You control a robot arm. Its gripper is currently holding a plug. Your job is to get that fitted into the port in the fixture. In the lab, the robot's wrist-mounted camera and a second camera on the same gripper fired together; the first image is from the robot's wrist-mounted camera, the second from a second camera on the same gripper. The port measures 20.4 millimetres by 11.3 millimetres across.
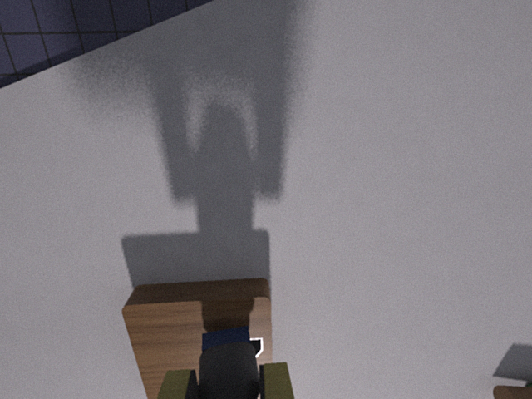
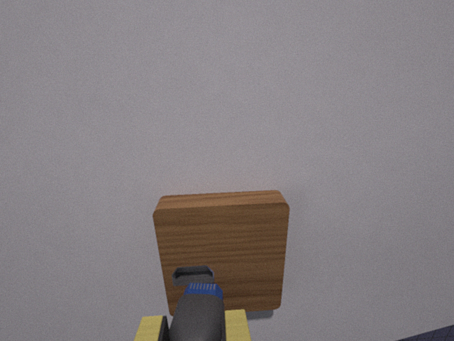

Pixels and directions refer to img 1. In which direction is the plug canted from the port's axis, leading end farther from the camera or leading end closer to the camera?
closer
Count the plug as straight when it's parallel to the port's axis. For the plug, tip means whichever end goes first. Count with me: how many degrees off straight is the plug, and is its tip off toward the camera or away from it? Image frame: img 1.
3 degrees, toward the camera.
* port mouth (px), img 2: (192, 275)
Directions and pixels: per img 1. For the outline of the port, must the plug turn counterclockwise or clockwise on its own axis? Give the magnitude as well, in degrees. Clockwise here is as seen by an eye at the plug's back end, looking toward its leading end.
0°
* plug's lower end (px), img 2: (204, 291)
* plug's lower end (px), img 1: (226, 337)
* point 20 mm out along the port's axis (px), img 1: (237, 395)
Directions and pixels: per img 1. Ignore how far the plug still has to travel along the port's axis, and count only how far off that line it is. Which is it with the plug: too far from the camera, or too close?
Too close to the camera, 9.1 mm.
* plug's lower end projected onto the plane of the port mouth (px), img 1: (226, 334)
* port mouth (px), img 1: (239, 349)
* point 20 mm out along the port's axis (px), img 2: (189, 312)
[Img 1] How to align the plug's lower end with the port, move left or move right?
right
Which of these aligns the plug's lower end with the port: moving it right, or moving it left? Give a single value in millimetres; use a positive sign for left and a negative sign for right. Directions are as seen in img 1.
-6.2
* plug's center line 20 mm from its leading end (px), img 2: (196, 328)
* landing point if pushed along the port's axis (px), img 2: (204, 288)
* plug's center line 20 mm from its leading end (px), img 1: (229, 384)
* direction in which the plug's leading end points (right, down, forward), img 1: [-0.19, -0.42, 0.89]
